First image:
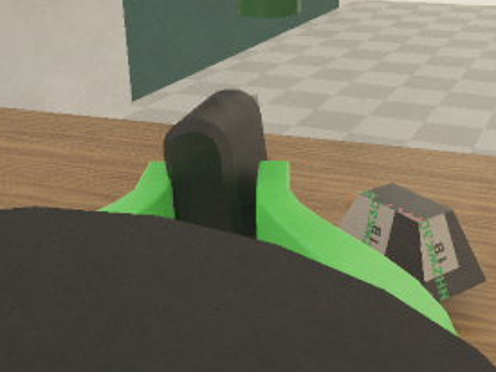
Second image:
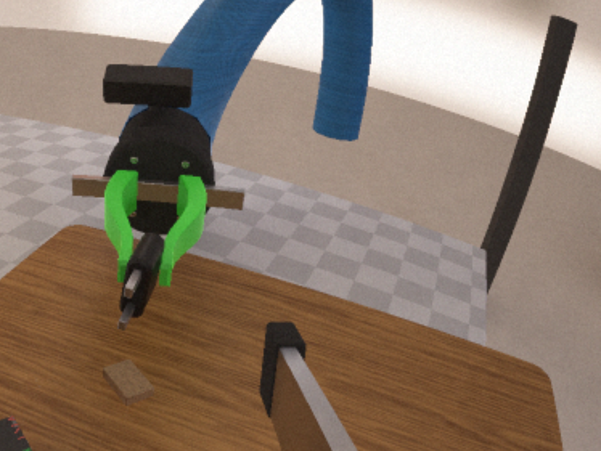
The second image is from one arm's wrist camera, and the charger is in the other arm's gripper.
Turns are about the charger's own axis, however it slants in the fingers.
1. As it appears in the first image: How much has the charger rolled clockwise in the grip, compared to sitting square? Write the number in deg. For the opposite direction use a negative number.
-7
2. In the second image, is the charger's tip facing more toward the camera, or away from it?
toward
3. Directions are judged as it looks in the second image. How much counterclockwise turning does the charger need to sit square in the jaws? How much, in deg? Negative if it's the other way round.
7
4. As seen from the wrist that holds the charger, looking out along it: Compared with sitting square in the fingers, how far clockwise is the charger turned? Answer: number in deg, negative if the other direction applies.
-7
